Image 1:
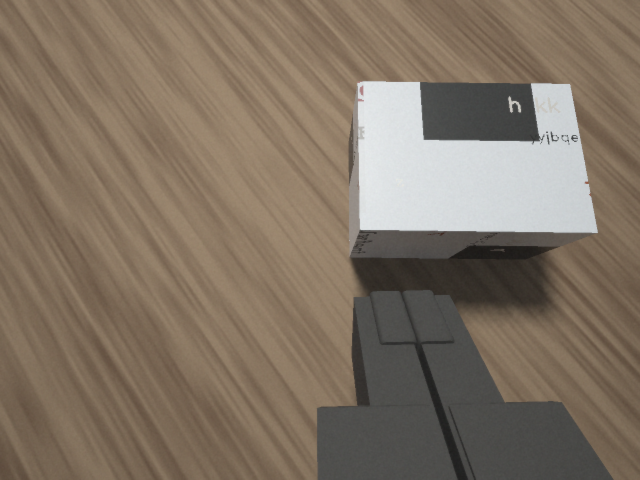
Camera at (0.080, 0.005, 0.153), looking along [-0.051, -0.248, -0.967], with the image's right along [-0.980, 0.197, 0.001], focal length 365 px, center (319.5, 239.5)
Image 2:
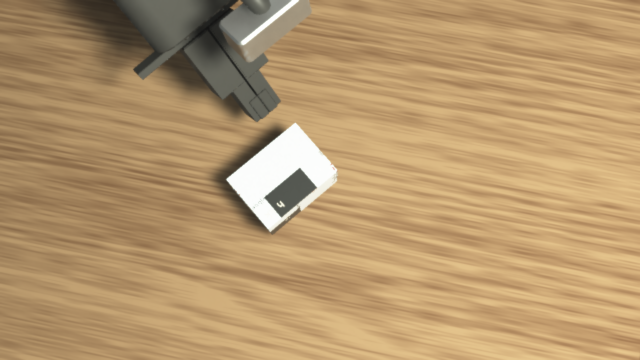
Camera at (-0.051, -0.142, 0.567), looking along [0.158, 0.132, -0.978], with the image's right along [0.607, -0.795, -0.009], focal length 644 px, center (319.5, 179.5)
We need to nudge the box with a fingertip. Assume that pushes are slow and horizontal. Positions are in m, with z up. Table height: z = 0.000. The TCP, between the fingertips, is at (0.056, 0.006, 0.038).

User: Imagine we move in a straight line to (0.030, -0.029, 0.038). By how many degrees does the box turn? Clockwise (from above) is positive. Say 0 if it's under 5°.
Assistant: 0

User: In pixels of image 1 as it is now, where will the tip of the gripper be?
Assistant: (445, 204)

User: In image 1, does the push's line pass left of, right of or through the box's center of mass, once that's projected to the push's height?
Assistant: Through it
